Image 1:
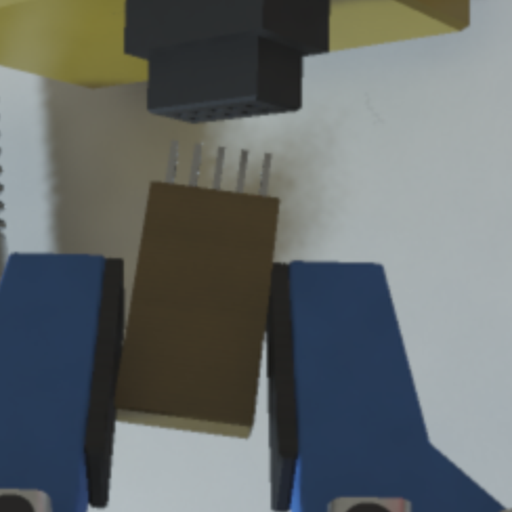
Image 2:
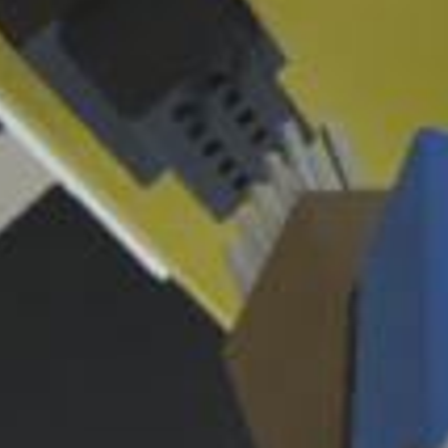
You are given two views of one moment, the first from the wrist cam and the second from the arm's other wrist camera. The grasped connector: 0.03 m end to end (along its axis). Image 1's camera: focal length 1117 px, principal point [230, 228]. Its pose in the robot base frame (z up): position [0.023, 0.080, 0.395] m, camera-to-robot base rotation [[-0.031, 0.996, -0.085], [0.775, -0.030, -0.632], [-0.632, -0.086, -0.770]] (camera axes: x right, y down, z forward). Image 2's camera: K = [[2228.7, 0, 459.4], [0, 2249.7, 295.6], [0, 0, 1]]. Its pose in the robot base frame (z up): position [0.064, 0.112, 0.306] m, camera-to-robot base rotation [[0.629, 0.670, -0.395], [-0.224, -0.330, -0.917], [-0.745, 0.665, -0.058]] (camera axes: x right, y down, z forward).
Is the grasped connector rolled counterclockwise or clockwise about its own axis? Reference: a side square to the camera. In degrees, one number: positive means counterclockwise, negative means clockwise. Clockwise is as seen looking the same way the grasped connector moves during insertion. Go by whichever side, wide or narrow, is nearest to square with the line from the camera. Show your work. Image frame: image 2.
Across its tip, its midline runs from [249, 187] to [303, 186]
Square to the camera, that would run from [249, 197] to [304, 176]
So it's rolled about 32° clockwise
=> -32

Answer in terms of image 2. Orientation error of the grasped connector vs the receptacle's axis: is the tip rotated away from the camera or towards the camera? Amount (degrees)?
8 degrees away

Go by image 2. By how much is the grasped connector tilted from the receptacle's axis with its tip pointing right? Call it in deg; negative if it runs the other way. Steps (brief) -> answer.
Tip at [276, 186]
10 mm back along its center line: [333, 331]
If it were straight, that would be at [387, 308]
The difference has a component of 55.5 px left
At about 18.72 px/mm, that's 55.5 / 18.72 = 3.0 mm
Its tail end leans asin(3.0 / 10) = 17° that way, so its tip points right
=> +17

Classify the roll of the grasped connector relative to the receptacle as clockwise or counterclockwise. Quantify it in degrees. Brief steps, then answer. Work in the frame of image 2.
Across its tip, its midline runs from [249, 187] to [303, 186]
Matched to the receptacle, that would run from [250, 200] to [303, 173]
So it's rolled about 41° clockwise
=> 41 degrees clockwise

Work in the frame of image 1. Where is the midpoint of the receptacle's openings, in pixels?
[222, 112]

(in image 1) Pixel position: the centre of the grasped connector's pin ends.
[221, 153]

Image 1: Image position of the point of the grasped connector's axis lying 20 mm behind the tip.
[196, 326]

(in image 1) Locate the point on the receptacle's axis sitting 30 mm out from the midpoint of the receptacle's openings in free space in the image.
[214, 388]

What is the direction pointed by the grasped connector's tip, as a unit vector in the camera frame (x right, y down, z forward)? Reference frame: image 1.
[0.12, -0.91, 0.39]

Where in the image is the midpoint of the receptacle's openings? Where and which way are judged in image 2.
[230, 132]

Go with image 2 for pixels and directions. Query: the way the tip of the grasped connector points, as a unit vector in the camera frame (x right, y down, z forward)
[-0.34, -0.79, 0.51]

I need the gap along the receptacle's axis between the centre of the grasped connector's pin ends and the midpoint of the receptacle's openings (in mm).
4.5

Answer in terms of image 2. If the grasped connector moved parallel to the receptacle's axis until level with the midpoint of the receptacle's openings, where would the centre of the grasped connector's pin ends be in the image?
[228, 134]

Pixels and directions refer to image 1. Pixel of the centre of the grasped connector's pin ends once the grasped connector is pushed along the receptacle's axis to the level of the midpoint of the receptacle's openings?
[222, 112]

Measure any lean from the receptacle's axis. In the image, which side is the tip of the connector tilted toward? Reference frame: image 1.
Right

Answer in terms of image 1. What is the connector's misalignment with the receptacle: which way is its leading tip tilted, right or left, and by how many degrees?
Right, 6 degrees

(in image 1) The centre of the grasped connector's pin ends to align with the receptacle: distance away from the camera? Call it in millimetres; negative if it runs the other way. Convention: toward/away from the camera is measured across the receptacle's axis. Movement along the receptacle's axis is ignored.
+0.1
